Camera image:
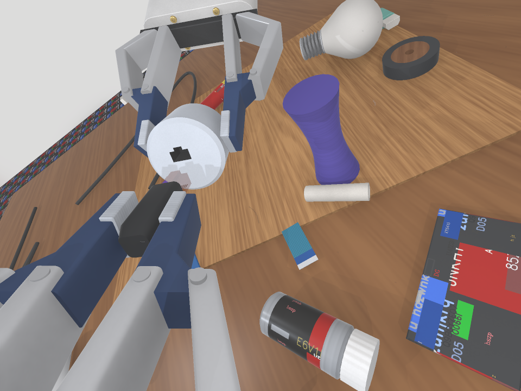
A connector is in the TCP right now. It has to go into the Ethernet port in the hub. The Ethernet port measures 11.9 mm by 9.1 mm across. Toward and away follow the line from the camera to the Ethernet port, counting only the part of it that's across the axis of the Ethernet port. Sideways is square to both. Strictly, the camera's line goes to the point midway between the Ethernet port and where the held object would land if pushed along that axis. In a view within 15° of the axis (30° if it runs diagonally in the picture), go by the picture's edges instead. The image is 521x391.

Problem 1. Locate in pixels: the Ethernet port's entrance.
(180, 155)
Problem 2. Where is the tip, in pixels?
(179, 179)
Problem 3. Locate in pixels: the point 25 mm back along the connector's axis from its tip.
(162, 206)
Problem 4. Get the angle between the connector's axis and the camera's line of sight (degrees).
35
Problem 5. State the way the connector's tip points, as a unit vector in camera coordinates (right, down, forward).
[0.03, -0.54, 0.84]
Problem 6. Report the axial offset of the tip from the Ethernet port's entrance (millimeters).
23.3
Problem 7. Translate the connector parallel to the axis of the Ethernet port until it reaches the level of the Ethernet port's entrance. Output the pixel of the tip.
(190, 161)
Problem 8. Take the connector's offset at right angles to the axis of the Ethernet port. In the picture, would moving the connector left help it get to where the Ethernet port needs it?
Yes
